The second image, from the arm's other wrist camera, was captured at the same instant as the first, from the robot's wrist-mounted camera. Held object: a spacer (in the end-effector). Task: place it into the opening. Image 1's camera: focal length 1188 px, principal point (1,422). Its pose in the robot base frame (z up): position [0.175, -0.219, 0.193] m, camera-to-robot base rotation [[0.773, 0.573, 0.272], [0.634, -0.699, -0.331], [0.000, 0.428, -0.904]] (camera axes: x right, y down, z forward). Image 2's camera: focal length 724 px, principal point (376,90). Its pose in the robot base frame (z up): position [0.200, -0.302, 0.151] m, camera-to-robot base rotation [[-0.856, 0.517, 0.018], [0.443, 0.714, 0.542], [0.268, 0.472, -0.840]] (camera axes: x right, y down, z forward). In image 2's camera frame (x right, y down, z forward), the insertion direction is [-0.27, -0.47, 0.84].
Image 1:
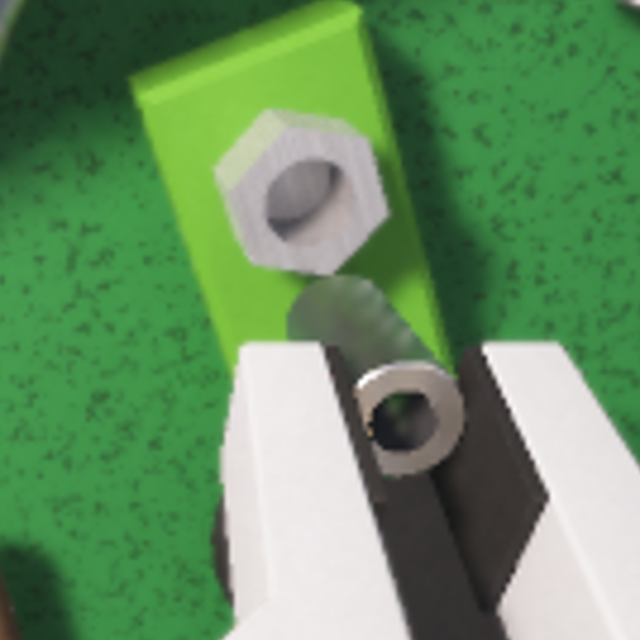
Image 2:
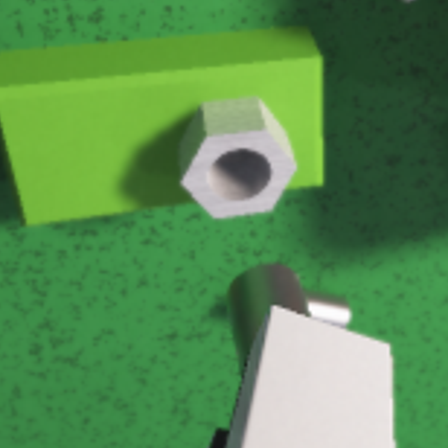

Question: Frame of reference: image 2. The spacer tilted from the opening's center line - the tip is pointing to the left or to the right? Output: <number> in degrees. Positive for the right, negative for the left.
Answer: -3
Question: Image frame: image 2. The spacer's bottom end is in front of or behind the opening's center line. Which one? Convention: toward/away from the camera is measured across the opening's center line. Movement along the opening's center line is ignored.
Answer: in front
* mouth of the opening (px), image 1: (309,203)
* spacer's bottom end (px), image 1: (337,322)
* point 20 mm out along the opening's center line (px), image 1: (347,245)
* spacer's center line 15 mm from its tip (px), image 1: (370,371)
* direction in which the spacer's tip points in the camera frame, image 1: [0.05, -0.40, 0.92]
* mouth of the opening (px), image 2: (240,175)
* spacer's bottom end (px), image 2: (263,293)
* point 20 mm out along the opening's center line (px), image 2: (252,240)
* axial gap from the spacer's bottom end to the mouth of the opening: 40 mm
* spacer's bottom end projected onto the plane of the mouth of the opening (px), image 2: (235,147)
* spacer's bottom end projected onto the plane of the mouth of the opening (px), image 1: (264,223)
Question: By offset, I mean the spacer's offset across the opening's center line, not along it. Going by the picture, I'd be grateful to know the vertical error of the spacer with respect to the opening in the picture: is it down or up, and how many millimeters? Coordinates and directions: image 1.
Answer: Down, 3 mm
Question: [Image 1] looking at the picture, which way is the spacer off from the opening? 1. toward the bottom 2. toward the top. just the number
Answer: 1
